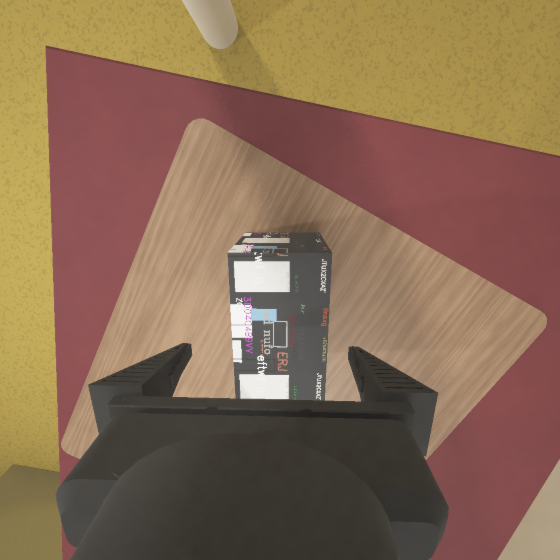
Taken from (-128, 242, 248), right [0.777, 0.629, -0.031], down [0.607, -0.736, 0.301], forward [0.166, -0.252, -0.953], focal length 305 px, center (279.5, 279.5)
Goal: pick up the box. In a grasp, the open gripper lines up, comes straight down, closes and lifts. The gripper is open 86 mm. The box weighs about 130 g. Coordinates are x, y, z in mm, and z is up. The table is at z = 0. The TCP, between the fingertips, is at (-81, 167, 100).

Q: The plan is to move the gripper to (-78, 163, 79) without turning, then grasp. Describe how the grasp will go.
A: The fingers miss it, and close on air.

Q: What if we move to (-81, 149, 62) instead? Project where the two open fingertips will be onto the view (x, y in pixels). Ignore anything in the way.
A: (193, 339) and (319, 341)

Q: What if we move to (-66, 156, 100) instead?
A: (202, 378) and (353, 381)

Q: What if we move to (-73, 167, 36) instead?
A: (225, 311) and (339, 313)

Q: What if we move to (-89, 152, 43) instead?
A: (195, 317) and (311, 319)
